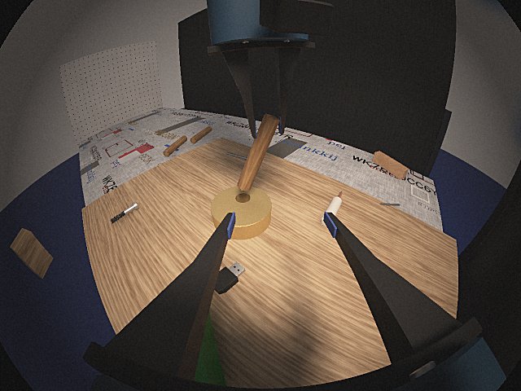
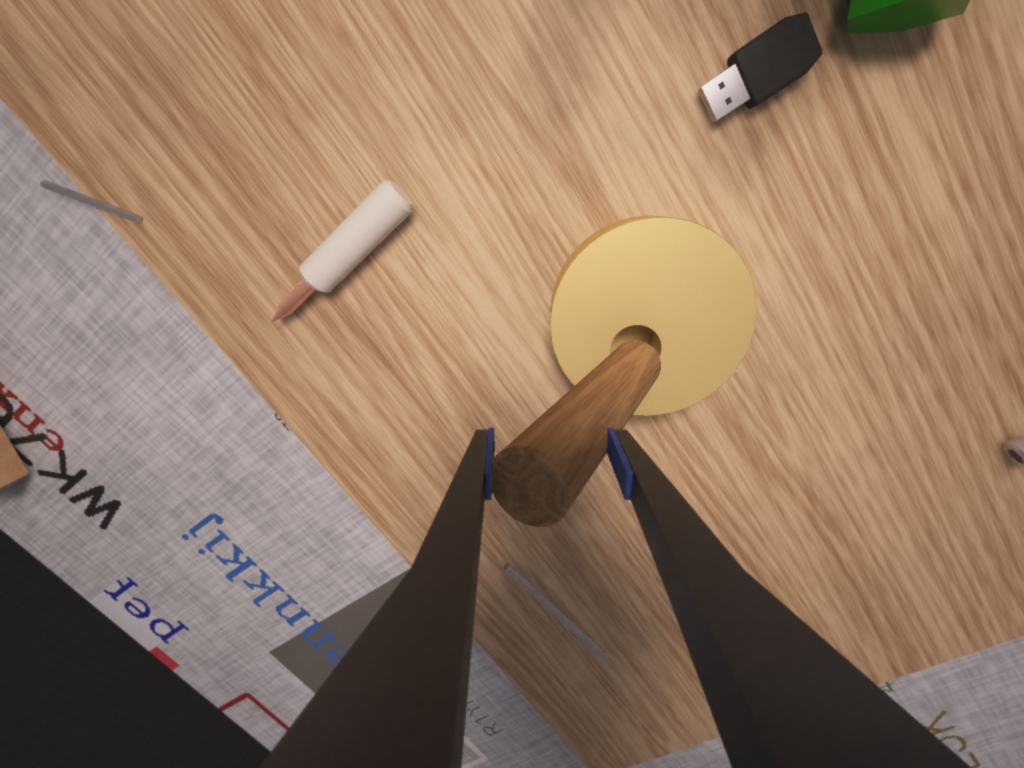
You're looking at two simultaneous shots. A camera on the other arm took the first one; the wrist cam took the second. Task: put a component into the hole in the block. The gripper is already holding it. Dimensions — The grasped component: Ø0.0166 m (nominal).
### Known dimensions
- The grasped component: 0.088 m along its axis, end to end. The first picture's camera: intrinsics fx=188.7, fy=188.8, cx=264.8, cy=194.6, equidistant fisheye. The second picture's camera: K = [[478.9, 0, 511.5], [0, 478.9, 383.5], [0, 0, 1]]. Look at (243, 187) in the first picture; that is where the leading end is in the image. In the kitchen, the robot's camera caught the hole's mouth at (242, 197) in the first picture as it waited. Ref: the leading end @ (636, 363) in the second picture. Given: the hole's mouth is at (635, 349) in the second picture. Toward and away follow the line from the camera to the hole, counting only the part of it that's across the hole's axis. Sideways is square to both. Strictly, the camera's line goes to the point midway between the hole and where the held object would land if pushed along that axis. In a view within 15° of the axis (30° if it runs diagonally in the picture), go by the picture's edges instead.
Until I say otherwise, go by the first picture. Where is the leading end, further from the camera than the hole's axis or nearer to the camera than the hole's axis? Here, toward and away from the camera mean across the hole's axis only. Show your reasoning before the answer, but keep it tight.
The first picture: leading end at (243, 187), hole at (242, 197)
The second picture: leading end at (636, 363), hole at (635, 349)
Let g be the gap along the axis, d the offset away from the first picture's camera, and s the offset to the right in the first picture
s ≈ 1.8 mm
In the first picture it looks 12.1 mm out along the axis: 0.78 g + 0.63 d = 12.1
In the second picture it looks -2.1 mm across the axis (right is positive): -0.64 d - 0.77 s = -2.1
Solving: g = 14.6 mm, d = 1.1 mm
Answer: Further
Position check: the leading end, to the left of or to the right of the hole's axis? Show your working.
Leading end at (243, 187), hole at (242, 197)
Gap along the axis ≈ 14.7 mm
Pushed straight in, it lands at (244, 197)
Its miss has a component of 1.5 px to the right
Scale that way ≈ 0.82 px/mm
Offset = 1.5 / 0.82 = 1.8 mm
Answer: Right
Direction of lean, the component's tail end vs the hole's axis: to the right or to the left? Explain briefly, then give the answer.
Leading end at (243, 187)
50 mm back along its center line: (258, 149)
If it were straight, that would be at (241, 148)
The difference has a component of 17.8 px to the right
At about 0.96 px/mm, that's 17.8 / 0.96 = 18.5 mm
Its tail end leans asin(18.5 / 50) = 22° that way, so its leading end points to the left
Answer: Right
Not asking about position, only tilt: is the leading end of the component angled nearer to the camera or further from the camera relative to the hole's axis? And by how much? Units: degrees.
Nearer, 2°
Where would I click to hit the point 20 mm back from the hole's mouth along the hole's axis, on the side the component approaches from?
(241, 184)
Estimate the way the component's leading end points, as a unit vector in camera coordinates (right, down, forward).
[-0.37, 0.78, 0.50]
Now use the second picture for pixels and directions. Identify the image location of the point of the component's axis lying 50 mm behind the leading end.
(590, 416)
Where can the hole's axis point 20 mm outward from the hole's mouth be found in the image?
(645, 366)
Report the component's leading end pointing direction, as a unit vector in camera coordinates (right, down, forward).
[0.45, -0.30, 0.84]
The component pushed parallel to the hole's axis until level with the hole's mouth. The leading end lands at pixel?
(630, 351)
